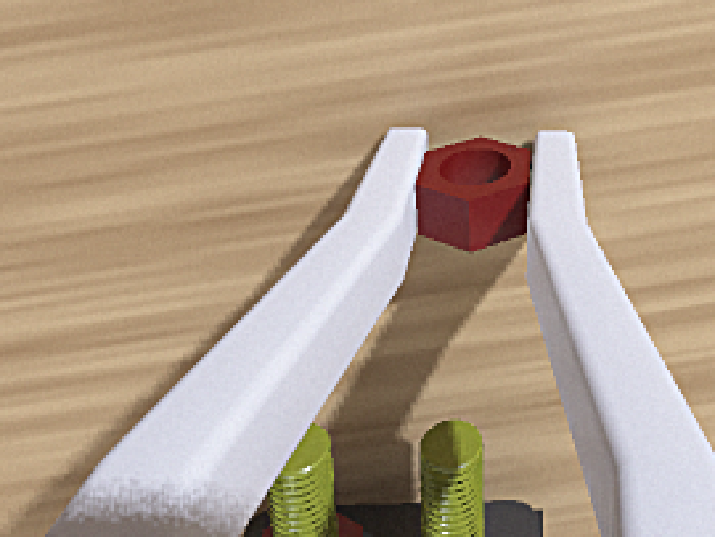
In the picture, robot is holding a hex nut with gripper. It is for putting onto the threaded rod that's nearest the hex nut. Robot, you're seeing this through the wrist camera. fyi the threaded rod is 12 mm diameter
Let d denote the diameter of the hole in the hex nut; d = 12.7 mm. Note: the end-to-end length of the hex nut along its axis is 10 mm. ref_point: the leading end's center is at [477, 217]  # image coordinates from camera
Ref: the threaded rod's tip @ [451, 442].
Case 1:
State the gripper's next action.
Swing the hex nut's rear end 2° right and 3° to the near side, pivoting on its leading end. Move the hex nut 0.5 cm left and 0.8 cm to the near side. Then push it straight on.
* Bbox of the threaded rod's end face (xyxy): [419, 418, 482, 469]
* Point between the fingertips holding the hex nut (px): [481, 162]
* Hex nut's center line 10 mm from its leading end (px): [475, 167]

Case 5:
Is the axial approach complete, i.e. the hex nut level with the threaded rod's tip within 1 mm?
No
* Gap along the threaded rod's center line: 4.4 cm
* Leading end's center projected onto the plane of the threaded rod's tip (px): [477, 406]
